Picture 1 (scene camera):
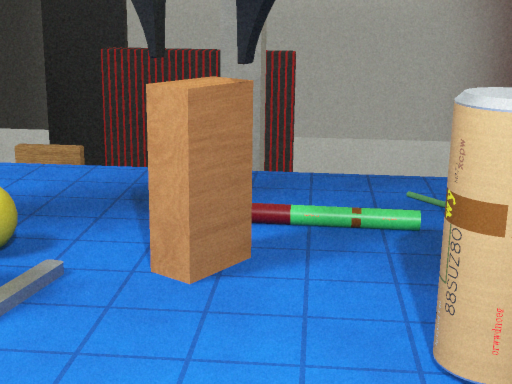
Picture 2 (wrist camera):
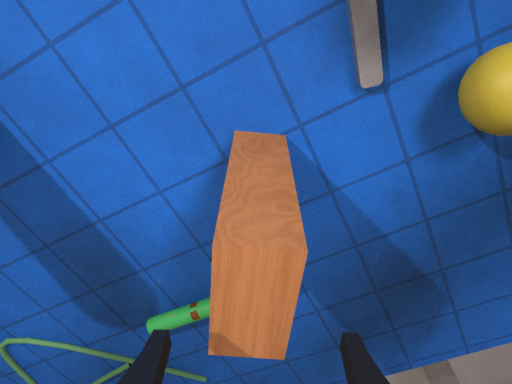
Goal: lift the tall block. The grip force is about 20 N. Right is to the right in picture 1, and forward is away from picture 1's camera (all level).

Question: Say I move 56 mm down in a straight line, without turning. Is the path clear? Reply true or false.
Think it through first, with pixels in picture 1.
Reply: Path of the gripper's tip: [199, 60] to [200, 149]
Height above the table: 135 mm to 79 mm
Nothing is in the way.
Answer: true
